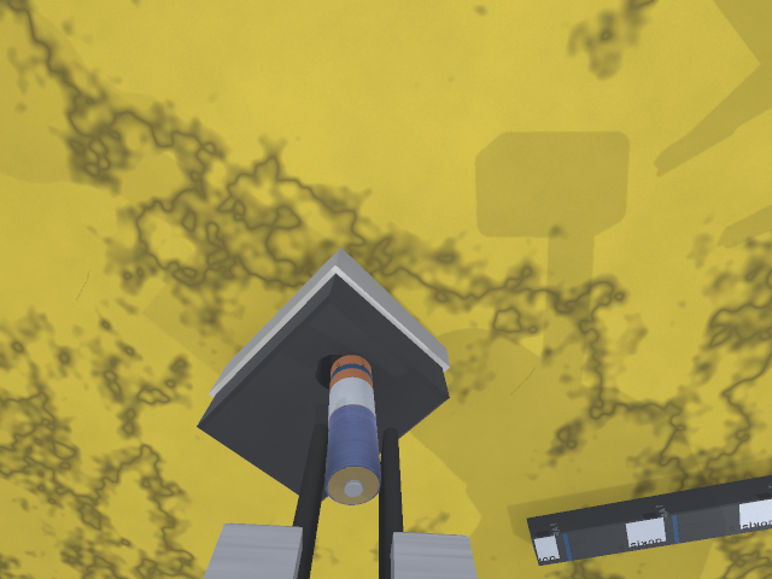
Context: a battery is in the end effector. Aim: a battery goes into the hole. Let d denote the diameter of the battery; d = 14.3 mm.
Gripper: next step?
Swing the battery's back end 5° left, pivoting on its tip. Move the battery 0.0053 m left and 0.0018 m farther from the camera. Then guide it straight in.
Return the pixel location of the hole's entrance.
(335, 372)
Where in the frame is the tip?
(351, 371)
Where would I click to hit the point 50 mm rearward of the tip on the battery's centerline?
(353, 486)
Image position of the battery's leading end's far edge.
(348, 387)
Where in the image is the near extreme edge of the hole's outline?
(338, 354)
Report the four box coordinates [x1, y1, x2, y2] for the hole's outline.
[314, 354, 356, 390]
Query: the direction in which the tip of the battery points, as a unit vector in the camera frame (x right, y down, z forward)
[-0.09, -0.42, 0.90]
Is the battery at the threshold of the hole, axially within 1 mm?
Yes
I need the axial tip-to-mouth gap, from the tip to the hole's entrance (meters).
0.0007 m
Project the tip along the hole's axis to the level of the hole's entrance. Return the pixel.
(351, 370)
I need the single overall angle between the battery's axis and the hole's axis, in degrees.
5°
